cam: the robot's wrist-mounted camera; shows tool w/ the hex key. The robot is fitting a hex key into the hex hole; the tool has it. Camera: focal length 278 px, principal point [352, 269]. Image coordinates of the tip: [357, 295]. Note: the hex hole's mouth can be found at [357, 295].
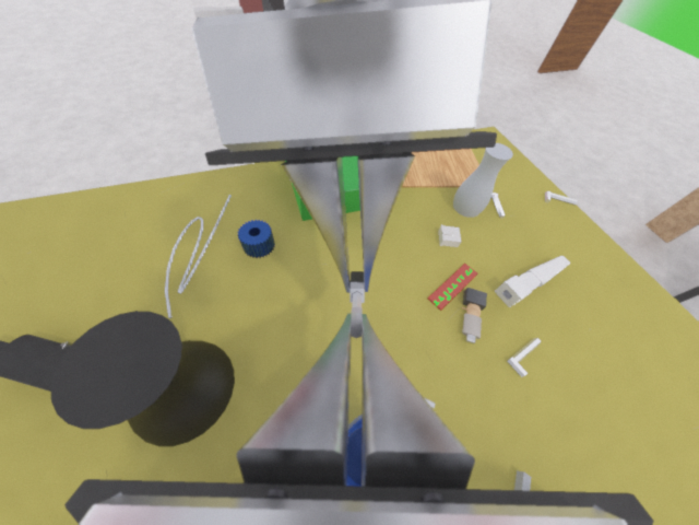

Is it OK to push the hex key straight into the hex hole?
Yes. It's lined up and straight, so guide it straight in.

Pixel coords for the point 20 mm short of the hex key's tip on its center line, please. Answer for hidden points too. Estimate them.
[356, 315]

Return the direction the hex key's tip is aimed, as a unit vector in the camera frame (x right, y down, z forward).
[0.02, -0.42, 0.91]

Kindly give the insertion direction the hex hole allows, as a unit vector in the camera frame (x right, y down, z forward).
[0.02, -0.43, 0.90]

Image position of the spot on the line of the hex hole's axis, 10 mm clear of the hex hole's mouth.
[356, 305]

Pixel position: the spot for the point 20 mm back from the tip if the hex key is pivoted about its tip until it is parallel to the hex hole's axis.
[356, 315]

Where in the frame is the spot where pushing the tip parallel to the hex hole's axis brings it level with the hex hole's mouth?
[357, 295]
